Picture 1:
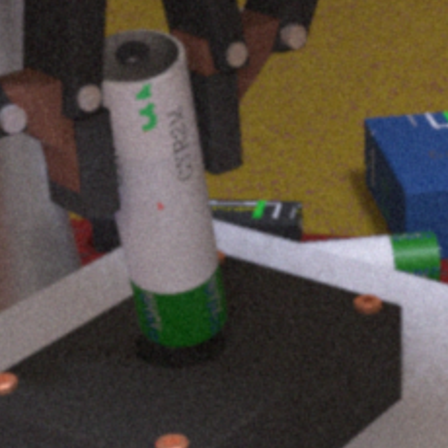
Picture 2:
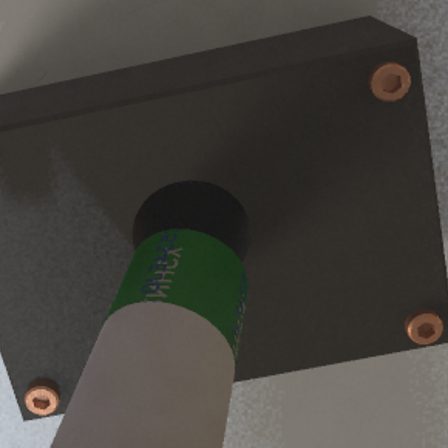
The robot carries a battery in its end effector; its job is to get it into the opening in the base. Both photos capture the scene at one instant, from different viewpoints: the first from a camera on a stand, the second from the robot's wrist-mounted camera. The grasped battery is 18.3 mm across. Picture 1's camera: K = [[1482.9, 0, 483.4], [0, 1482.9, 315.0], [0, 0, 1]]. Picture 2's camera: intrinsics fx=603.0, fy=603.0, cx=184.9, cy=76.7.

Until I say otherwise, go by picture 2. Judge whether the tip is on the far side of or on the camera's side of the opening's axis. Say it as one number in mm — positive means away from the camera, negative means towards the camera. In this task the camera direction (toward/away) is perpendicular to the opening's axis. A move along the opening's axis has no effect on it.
+2.7
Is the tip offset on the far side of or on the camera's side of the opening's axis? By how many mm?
Far side, 2.7 mm
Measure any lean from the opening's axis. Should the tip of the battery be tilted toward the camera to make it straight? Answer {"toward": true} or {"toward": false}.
{"toward": false}
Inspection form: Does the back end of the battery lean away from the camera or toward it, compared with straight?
The back end leans 9° away from the camera.
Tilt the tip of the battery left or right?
Left
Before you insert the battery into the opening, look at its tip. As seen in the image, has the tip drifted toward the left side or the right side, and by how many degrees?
The right side, 12 degrees
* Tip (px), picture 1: [183, 317]
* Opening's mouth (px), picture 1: [180, 344]
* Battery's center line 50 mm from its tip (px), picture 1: [146, 123]
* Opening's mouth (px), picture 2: [191, 235]
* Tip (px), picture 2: [189, 276]
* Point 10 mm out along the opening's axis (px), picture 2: [192, 268]
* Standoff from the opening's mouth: 7.8 mm
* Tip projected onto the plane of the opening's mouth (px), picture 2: [188, 250]
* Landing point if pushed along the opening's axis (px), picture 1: [186, 349]
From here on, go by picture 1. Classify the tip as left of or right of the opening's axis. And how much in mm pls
Right, 1.2 mm
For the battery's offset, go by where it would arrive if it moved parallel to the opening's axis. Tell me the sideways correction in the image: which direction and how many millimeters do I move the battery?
Left, 1.2 mm
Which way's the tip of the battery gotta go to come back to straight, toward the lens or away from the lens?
Toward
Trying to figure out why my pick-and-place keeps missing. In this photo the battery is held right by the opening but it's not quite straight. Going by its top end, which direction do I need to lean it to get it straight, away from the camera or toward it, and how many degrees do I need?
Away from the camera, 15°
